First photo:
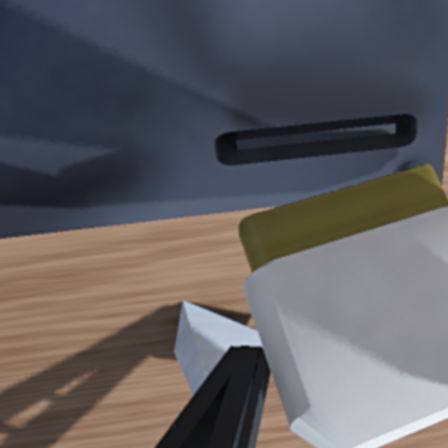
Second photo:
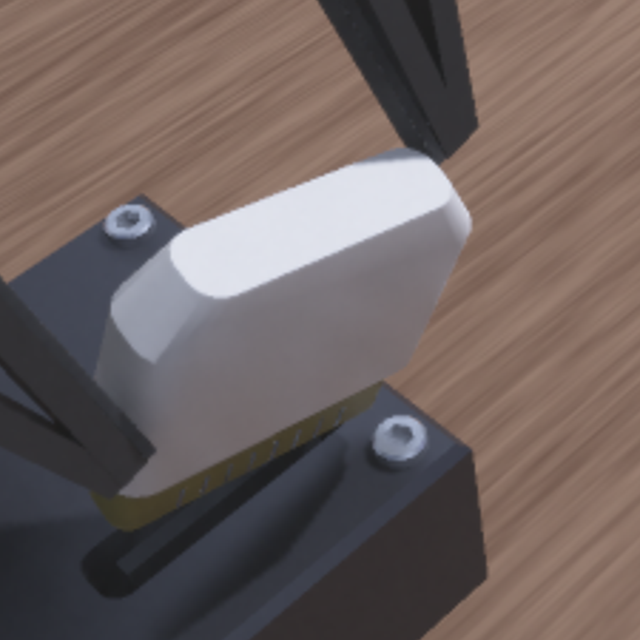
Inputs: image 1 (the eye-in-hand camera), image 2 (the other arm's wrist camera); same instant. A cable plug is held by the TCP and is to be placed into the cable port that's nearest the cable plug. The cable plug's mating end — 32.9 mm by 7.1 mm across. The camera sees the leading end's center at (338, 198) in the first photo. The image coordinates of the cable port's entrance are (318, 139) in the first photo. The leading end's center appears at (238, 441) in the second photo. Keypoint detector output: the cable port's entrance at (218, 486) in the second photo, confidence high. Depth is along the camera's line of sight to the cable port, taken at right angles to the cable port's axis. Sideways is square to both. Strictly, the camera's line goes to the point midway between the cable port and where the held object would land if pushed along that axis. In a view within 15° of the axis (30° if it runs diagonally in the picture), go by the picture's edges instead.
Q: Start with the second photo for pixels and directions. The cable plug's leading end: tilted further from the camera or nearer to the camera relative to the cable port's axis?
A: Further

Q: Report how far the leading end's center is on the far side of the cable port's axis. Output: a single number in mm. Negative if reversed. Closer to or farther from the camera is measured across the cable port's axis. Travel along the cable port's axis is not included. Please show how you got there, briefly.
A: The second photo: leading end at (238, 441), cable port at (218, 486)
The first photo: leading end at (338, 198), cable port at (318, 139)
Let g be the gap along the axis, d the offset away from the second photo's camera, and s the offset to the right in the second photo
s ≈ 3.4 mm
In the second photo it looks 3.7 mm out along the axis: 0.61 g + 0.8 d - 0.01 s = 3.7
In the first photo it looks 9.8 mm out along the axis: 0.68 g - 0.63 d + 0.37 s = 9.8
Solving: g = 9.9 mm, d = -2.9 mm
Answer: -2.9

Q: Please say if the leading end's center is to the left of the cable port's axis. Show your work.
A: Leading end at (238, 441), cable port at (218, 486)
Gap along the axis ≈ 9.9 mm
Pushed straight in, it lands at (255, 496)
Its miss has a component of 32.3 px to the right
Scale that way ≈ 9.48 px/mm
Offset = 32.3 / 9.48 = 3.4 mm
Answer: No

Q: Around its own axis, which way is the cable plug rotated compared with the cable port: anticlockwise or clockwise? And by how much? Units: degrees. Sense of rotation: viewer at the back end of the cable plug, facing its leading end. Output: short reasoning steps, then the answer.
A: Across its leading end, its midline runs from (219, 416) to (258, 467)
Matched to the cable port, that would run from (217, 417) to (260, 466)
So it's rolled about 4° clockwise
Answer: Clockwise, 4°

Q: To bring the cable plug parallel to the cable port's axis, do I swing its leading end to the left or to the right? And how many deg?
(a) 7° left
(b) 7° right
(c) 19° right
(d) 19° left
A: c

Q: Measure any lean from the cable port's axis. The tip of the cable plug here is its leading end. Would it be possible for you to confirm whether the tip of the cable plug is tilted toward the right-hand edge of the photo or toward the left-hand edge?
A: It is tilted toward the left-hand edge.

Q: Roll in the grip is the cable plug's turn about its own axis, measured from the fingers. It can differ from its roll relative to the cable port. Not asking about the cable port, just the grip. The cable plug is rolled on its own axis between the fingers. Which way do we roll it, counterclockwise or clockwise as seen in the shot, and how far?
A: Counterclockwise, 12°
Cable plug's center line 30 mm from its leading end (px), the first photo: (415, 378)
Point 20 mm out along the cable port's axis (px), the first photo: (334, 231)
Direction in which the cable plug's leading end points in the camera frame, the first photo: [-0.39, -0.78, 0.49]
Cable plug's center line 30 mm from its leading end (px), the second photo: (302, 260)
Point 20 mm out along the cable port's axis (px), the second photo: (180, 370)
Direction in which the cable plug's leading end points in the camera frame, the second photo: [-0.31, 0.62, 0.72]
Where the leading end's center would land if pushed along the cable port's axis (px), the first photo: (329, 155)

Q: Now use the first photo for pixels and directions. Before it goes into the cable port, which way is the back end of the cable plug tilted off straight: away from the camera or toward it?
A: The back end is tilted 18° away from the camera.

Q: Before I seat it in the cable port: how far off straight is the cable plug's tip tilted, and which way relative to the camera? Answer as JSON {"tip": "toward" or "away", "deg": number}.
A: {"tip": "toward", "deg": 18}
